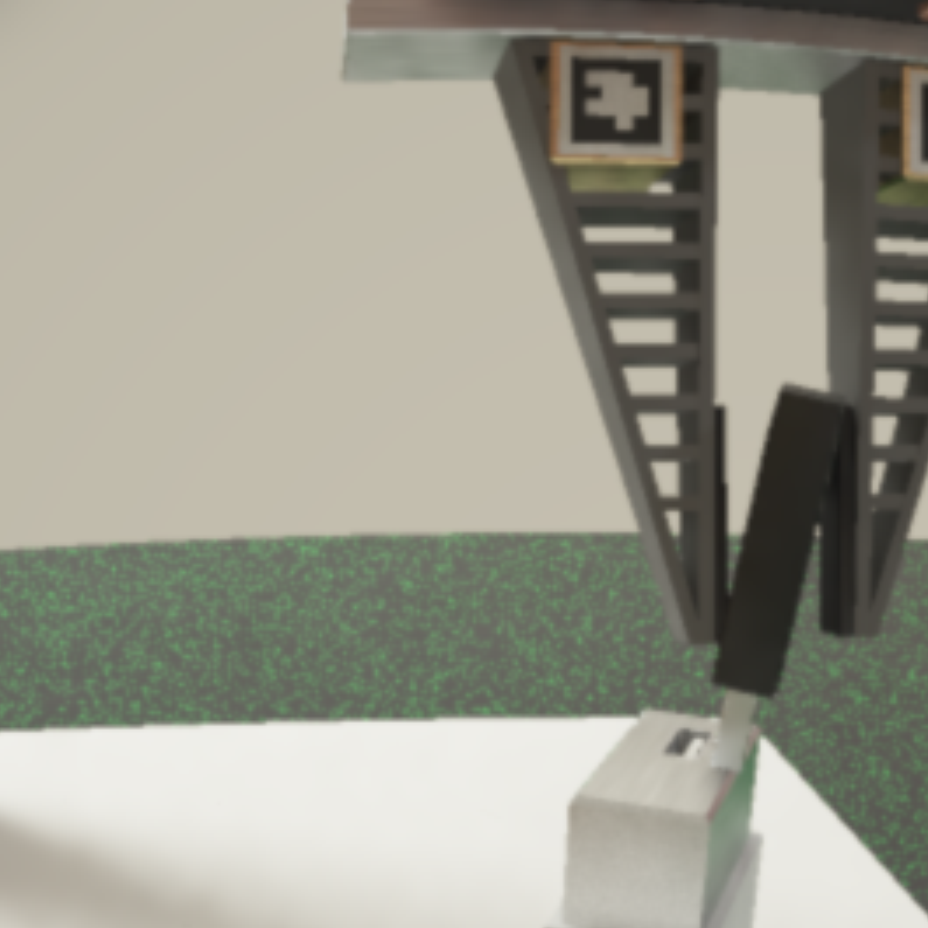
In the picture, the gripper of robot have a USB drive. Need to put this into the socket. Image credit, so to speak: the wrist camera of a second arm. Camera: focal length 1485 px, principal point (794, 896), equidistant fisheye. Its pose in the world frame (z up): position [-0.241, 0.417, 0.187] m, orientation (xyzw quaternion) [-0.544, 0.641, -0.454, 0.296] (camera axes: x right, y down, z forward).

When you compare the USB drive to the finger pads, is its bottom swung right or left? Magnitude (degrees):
10° left

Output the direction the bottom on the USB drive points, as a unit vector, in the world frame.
[0.03, 0.11, -0.99]

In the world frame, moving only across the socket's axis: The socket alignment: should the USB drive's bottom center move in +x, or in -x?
+x

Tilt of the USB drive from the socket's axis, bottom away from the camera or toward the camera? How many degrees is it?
1° away

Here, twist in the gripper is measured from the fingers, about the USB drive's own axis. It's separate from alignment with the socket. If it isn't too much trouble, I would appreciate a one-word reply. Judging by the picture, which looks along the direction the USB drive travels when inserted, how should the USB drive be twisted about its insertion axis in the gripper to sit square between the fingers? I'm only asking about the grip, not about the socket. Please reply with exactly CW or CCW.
CCW

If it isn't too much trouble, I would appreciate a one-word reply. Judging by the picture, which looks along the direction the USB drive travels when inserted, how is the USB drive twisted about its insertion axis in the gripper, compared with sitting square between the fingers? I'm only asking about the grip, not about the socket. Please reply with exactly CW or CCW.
CW

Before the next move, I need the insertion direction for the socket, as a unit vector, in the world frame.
[0.00, 0.00, -1.00]

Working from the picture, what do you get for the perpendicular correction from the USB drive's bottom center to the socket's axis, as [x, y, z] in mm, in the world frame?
[6.5, 4.9, 0.0]

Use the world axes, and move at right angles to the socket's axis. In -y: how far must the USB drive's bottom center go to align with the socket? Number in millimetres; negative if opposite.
-5

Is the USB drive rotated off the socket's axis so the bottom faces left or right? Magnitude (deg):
6° left

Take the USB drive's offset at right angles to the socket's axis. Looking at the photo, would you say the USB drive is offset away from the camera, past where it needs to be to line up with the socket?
No

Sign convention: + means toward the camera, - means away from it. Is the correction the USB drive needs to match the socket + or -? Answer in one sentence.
The correction is -.
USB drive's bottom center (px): (728, 756)
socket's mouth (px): (687, 742)
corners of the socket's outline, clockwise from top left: (680, 728), (712, 733), (695, 758), (661, 753)
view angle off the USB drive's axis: 70°
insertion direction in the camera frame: [-0.11, 0.90, 0.41]
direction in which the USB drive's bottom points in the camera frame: [-0.22, 0.88, 0.41]
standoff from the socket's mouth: 0 mm
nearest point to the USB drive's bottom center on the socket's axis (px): (687, 740)
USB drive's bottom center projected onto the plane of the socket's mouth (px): (728, 758)
